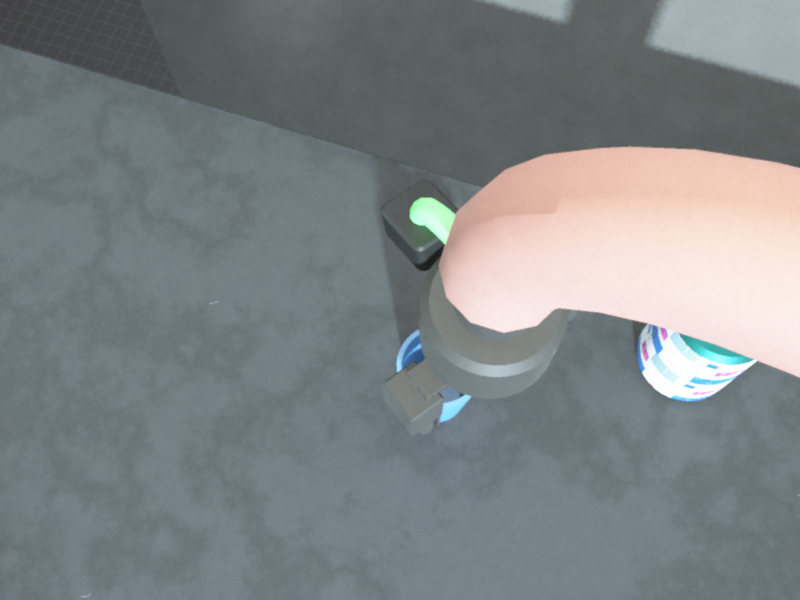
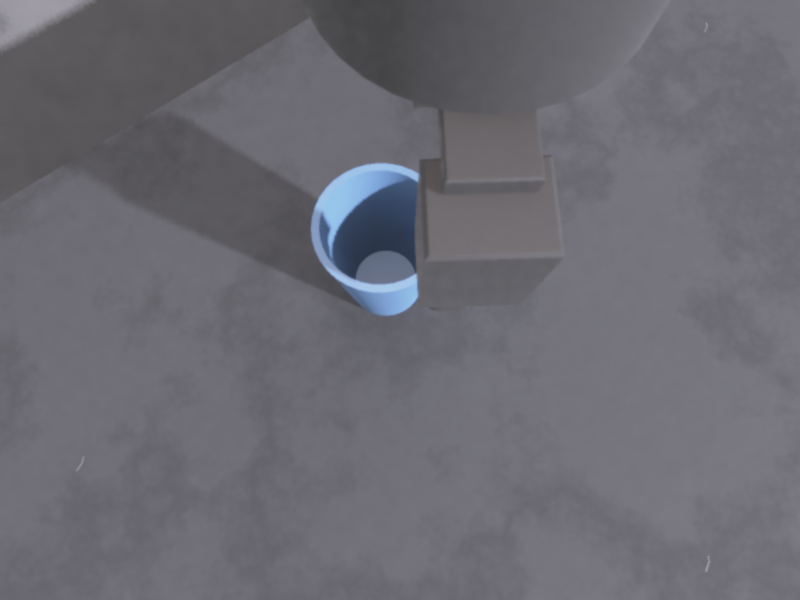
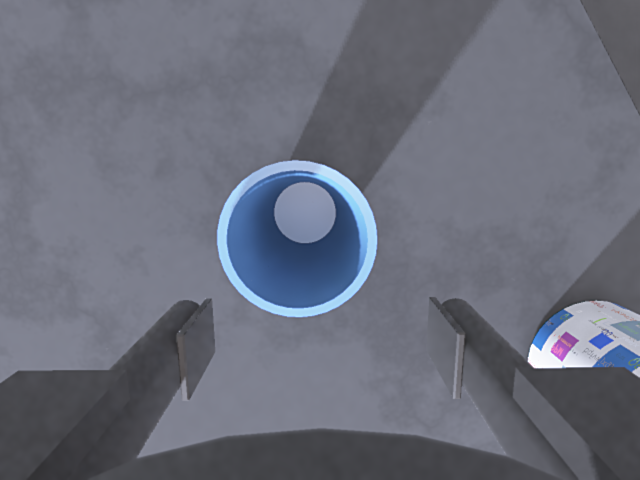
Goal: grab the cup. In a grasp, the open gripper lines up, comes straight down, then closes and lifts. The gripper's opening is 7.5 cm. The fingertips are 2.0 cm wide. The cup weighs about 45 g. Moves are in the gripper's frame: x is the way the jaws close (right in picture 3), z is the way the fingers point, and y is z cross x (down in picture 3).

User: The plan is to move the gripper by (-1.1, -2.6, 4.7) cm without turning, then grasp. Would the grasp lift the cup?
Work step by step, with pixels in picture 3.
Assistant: Open fingertips: (213, 228) and (378, 227)
Their height above the table: 5.5 cm
Way in: clear.
The fingers overlap it by 3.0 cm from their tips.
Width at the pads: 6.0 cm
Once gripped, the pads press on it about 5° from head-on.
Weight: about 45 g
Center of mass: (302, 223), 0.1 cm horizontally from the middle of where it's gripped
The pads can hold that.
Answer: Yes.
